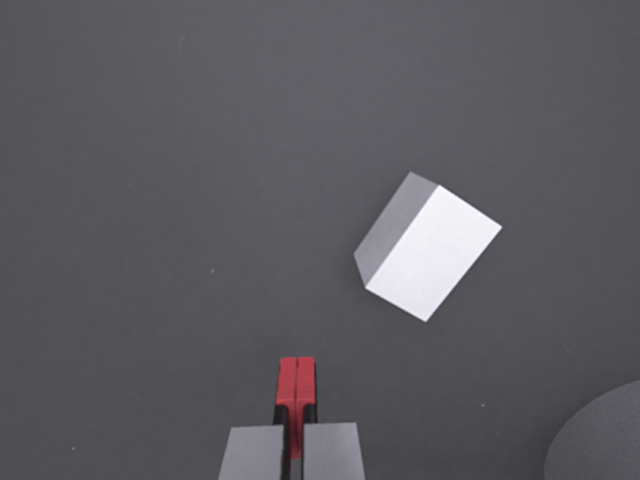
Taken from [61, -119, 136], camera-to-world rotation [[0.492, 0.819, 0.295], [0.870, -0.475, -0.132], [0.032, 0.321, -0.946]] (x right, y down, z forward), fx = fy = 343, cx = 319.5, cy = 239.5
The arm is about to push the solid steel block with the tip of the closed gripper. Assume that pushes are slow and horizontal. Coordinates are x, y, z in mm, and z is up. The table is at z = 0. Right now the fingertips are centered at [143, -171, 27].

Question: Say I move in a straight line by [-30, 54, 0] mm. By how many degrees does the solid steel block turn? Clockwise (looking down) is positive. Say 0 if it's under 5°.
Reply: 38
